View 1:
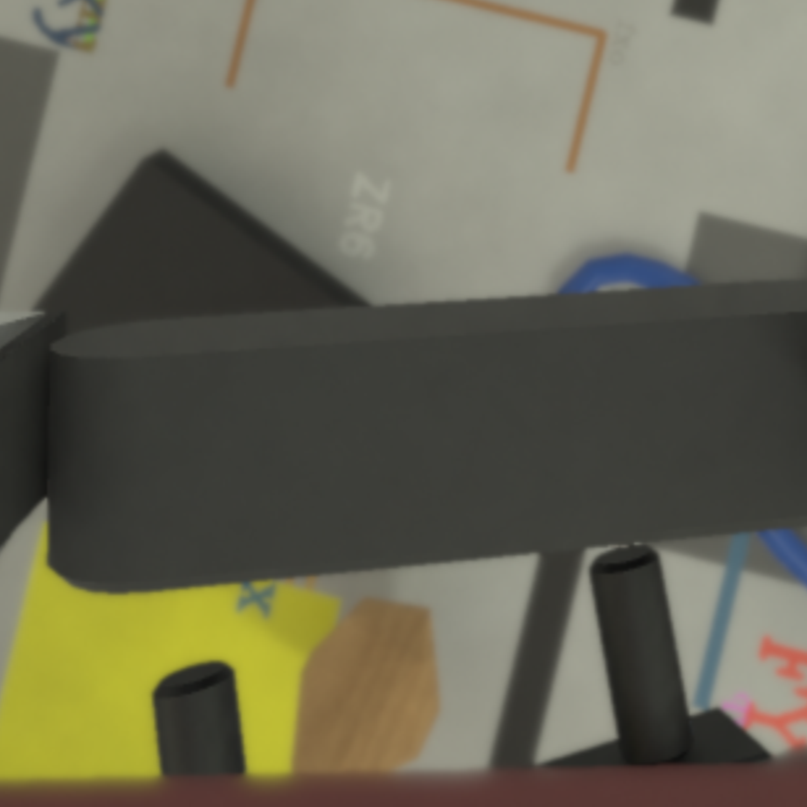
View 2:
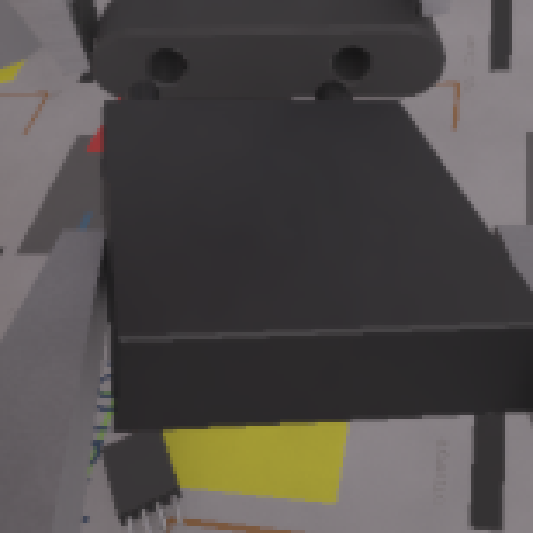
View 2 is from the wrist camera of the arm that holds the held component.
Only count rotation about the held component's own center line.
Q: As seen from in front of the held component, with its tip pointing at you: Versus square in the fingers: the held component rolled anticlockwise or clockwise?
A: anticlockwise
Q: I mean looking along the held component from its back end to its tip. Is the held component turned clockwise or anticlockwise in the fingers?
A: clockwise
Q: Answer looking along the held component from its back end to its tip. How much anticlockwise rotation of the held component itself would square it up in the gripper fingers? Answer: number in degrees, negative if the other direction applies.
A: 4
